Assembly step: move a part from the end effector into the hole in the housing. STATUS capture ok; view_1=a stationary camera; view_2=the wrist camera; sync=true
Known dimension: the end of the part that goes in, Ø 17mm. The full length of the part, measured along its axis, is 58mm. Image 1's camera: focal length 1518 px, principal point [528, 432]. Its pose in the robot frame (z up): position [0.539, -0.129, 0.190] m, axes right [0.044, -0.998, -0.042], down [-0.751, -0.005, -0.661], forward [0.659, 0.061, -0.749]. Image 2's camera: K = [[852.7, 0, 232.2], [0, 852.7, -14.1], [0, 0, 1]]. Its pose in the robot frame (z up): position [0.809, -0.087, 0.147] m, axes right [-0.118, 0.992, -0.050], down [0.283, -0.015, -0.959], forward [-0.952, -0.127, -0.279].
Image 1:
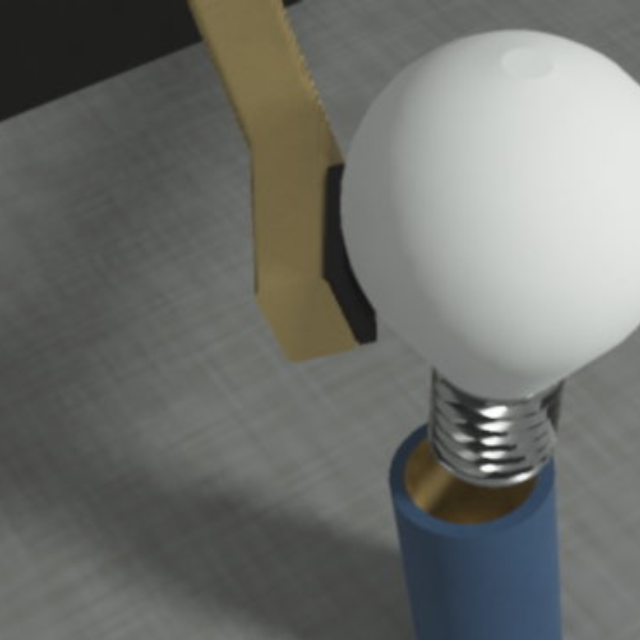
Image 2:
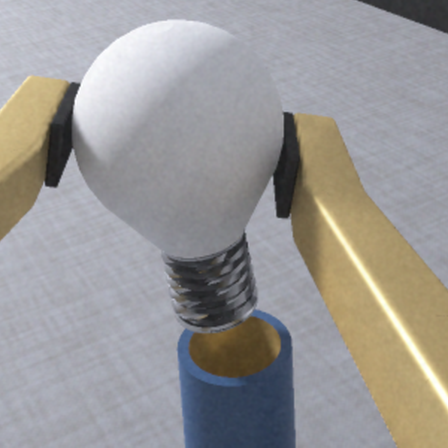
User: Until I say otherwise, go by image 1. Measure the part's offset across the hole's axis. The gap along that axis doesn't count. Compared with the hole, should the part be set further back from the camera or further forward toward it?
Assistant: Further back
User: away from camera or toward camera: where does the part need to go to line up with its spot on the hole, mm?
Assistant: away from camera, 1.6 mm
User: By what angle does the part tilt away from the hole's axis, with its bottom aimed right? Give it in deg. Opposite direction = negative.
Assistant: -7
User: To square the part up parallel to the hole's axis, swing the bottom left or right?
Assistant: right
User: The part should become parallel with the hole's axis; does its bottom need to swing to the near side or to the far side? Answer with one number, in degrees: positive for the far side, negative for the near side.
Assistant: 0
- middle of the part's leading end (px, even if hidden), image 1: [491, 441]
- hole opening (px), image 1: [471, 471]
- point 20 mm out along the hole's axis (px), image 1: [460, 369]
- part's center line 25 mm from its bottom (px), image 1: [504, 300]
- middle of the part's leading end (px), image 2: [216, 306]
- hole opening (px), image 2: [234, 344]
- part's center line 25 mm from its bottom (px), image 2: [193, 193]
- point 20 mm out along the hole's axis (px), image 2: [229, 255]
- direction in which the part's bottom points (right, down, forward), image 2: [0.17, 0.94, 0.28]
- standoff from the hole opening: 7.7 mm
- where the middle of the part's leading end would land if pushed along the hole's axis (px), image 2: [219, 339]
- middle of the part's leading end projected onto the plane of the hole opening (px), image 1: [495, 478]
